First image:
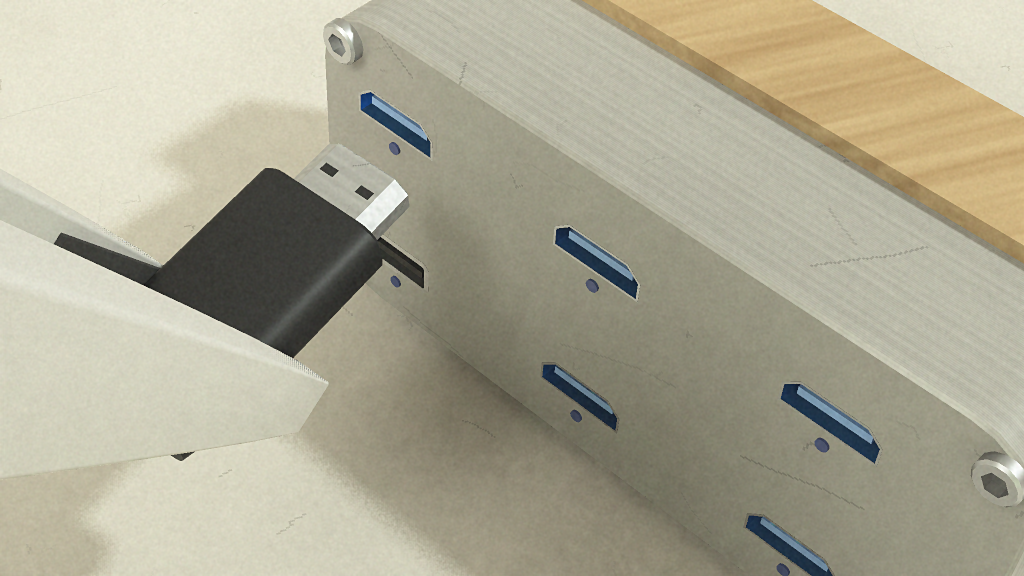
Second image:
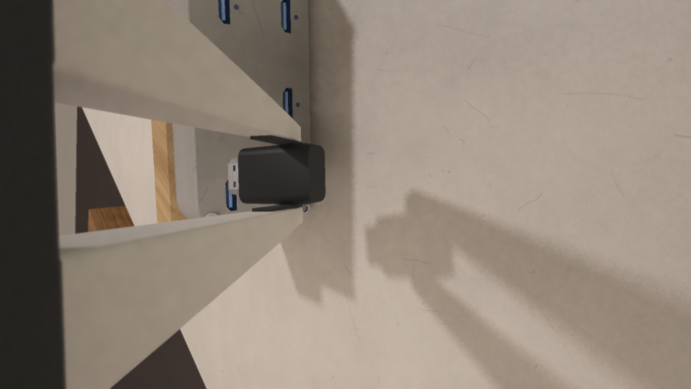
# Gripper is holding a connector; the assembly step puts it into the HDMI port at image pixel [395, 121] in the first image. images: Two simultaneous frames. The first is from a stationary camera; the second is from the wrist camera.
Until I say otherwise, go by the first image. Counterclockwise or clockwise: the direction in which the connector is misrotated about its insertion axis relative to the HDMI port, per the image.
clockwise
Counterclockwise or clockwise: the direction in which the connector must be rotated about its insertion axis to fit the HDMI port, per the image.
counterclockwise
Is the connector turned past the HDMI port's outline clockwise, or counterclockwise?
clockwise
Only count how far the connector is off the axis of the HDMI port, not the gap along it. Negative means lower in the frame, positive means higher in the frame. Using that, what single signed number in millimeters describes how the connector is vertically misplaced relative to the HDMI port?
-3.7 mm
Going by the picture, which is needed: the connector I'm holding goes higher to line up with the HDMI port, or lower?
higher
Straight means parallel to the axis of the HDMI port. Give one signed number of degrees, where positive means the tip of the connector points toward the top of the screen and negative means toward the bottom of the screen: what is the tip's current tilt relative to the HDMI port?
10
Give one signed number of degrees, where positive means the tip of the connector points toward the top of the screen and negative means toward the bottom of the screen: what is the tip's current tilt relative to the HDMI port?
10
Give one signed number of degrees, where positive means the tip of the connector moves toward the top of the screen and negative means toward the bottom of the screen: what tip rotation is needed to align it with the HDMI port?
-10
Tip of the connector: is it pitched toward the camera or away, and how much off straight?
Toward, 6°
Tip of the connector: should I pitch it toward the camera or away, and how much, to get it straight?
Away, 6°
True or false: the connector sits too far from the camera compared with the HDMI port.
False
